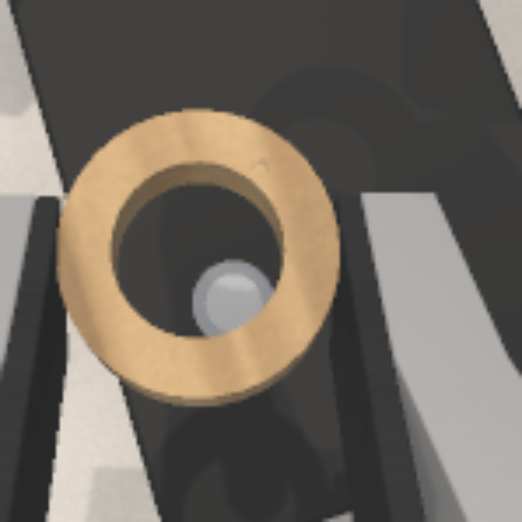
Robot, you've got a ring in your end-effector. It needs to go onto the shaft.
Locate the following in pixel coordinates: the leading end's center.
[199, 264]

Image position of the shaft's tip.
[233, 303]

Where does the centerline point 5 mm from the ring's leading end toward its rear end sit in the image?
[198, 254]

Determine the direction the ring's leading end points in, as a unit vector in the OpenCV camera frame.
[0.03, 0.43, 0.90]

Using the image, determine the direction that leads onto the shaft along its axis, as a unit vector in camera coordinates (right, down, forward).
[0.02, 0.29, 0.96]

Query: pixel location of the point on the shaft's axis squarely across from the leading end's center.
[235, 302]

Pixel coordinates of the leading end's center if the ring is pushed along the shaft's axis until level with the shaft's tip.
[200, 269]

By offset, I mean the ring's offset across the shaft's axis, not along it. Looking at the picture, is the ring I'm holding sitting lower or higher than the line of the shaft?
higher

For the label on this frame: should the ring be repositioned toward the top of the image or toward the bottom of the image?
Bottom

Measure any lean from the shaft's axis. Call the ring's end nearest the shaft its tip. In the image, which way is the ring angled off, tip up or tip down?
Tip down

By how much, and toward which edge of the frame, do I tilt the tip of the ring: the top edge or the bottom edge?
8.5° toward the top edge

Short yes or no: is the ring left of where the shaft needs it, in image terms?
Yes

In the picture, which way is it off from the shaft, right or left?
left
